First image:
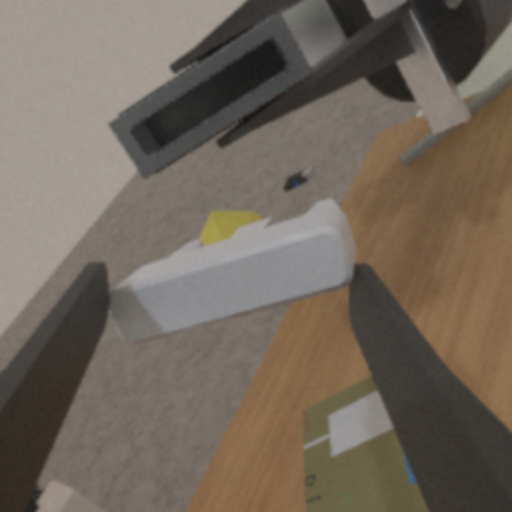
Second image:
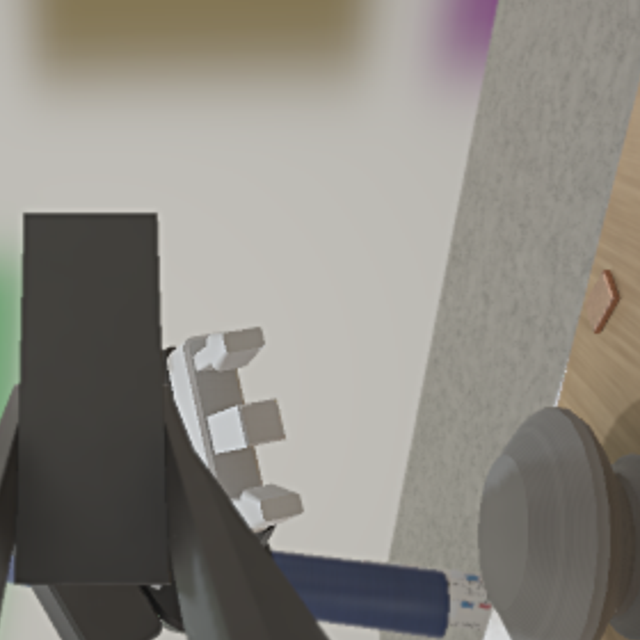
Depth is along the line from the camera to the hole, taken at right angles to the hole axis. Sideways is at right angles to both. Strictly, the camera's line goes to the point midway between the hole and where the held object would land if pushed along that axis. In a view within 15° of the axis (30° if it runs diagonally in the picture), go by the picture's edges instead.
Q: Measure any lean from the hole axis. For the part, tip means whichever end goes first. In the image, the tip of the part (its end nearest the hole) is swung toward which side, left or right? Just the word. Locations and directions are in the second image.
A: right

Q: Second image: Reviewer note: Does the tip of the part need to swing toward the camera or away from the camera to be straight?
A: The tip needs to swing 4° away from the camera.

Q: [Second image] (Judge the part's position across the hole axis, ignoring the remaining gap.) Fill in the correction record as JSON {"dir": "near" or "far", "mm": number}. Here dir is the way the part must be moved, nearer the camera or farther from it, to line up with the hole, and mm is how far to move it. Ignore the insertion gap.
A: {"dir": "near", "mm": 18}

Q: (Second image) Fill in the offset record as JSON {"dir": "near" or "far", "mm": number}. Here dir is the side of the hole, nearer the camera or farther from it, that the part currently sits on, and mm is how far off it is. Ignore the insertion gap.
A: {"dir": "far", "mm": 18}

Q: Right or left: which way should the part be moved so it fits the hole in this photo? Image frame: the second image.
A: left
